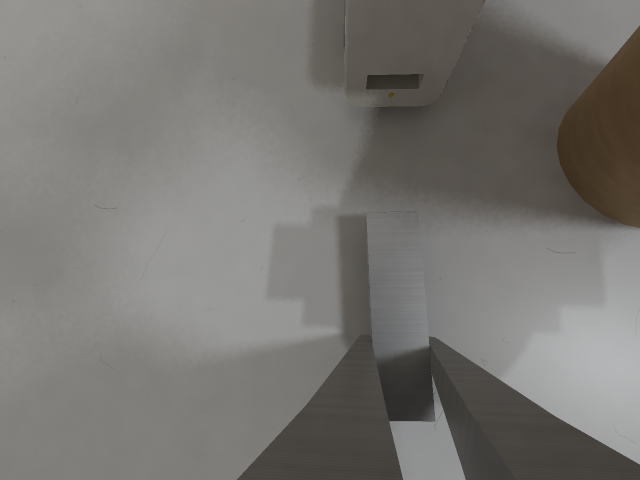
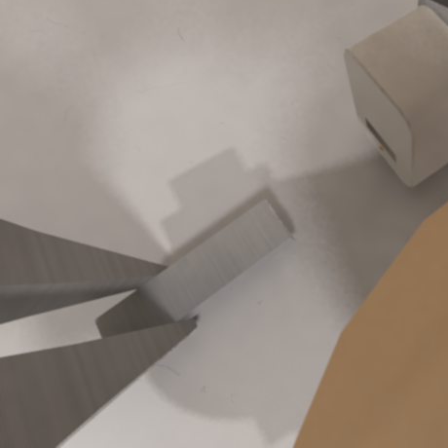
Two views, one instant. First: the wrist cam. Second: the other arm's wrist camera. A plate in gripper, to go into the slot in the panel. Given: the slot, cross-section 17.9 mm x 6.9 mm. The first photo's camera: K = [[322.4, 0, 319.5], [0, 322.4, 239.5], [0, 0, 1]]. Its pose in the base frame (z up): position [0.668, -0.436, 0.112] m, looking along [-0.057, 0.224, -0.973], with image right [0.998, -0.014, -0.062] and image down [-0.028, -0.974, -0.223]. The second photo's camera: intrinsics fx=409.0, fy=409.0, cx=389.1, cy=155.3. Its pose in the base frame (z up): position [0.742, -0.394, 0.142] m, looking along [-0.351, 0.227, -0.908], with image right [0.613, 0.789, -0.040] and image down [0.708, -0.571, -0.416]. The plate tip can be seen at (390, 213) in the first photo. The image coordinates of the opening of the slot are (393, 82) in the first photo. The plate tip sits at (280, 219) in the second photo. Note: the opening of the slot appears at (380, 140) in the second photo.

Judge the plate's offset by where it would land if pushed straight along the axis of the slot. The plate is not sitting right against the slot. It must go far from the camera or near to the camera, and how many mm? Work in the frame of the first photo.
Near to the camera, by 10.2 mm.
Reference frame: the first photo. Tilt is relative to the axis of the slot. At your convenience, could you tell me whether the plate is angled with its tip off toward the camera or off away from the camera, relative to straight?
Toward
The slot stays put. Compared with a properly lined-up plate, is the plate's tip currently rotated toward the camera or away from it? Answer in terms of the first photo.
The tip is rotated 1.7° toward the camera.
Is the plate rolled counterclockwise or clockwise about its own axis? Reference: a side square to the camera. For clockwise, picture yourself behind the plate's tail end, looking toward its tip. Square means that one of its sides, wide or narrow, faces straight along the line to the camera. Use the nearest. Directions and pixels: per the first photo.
clockwise
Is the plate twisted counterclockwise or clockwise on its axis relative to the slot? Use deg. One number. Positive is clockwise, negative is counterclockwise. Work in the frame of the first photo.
0.0
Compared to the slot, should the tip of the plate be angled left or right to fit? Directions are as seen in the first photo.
Right.
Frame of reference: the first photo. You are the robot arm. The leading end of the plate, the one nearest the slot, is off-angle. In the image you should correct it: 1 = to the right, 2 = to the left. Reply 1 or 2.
1
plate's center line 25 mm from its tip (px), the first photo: (395, 289)
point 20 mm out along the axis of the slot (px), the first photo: (395, 136)
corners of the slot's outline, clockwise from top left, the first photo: (367, 75), (424, 73), (419, 88), (365, 89)
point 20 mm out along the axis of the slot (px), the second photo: (330, 172)
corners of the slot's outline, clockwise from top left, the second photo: (364, 116), (395, 155), (396, 163), (366, 126)
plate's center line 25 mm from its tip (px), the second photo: (215, 266)
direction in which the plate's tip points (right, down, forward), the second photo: [0.79, -0.58, 0.21]
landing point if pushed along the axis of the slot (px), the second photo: (381, 152)
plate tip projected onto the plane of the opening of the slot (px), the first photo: (388, 102)
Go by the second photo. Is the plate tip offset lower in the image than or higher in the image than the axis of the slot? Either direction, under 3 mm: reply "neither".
lower
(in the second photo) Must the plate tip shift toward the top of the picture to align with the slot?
yes
